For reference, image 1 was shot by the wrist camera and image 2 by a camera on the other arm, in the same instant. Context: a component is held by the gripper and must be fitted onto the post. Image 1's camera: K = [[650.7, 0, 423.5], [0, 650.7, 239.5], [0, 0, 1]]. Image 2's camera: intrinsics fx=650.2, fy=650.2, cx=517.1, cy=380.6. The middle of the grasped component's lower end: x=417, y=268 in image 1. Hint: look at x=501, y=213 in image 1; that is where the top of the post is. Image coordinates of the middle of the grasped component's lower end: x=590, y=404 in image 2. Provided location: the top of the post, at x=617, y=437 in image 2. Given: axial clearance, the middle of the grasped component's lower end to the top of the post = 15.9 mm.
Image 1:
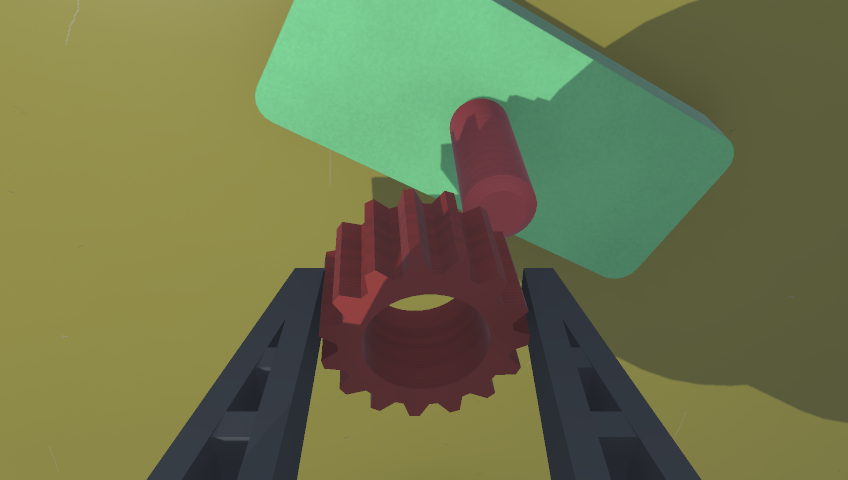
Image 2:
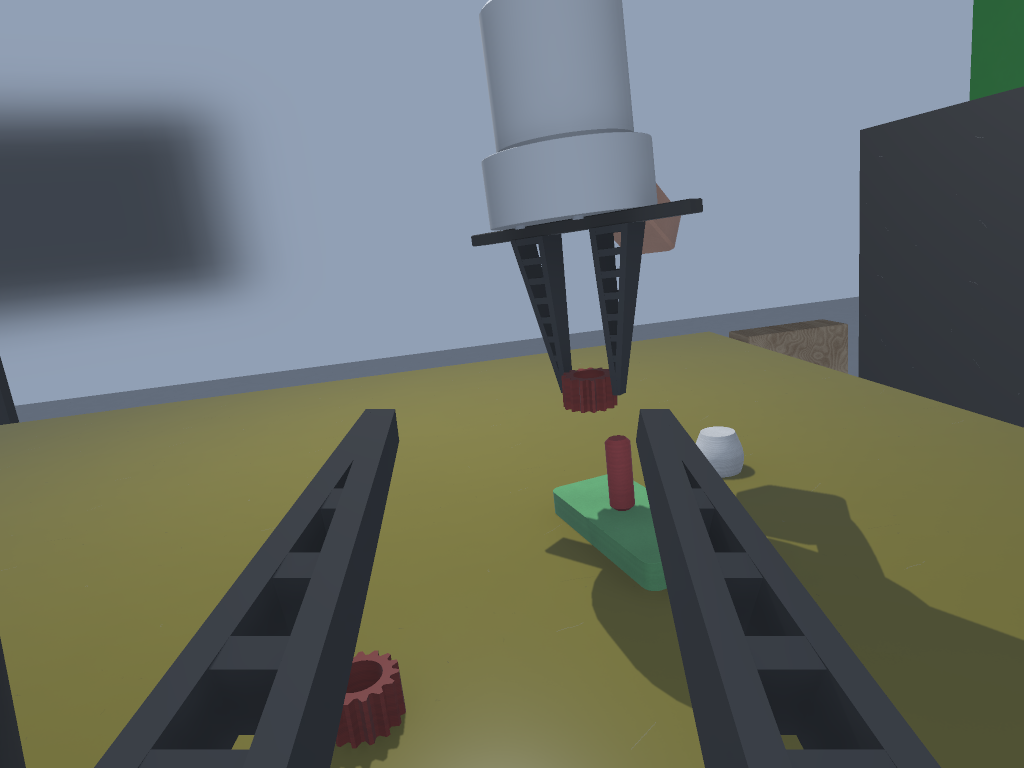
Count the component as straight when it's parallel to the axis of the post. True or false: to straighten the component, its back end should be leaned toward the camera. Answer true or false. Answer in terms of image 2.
false

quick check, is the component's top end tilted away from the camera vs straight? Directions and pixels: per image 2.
no

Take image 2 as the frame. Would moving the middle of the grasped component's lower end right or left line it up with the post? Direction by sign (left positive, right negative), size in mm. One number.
-12

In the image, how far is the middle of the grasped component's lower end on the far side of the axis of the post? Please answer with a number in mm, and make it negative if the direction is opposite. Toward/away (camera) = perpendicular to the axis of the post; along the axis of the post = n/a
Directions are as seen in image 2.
9
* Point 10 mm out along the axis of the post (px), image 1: x=509, y=246
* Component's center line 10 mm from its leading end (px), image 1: x=422, y=312
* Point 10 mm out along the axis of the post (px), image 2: x=615, y=418
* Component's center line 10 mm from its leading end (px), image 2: x=589, y=386
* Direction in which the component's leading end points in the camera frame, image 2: [0.08, 0.96, 0.25]
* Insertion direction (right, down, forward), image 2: [0.11, 0.97, 0.22]
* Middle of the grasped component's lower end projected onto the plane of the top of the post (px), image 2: x=593, y=434
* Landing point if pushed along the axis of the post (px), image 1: x=415, y=212

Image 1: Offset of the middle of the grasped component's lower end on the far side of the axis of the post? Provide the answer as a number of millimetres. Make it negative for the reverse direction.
-3
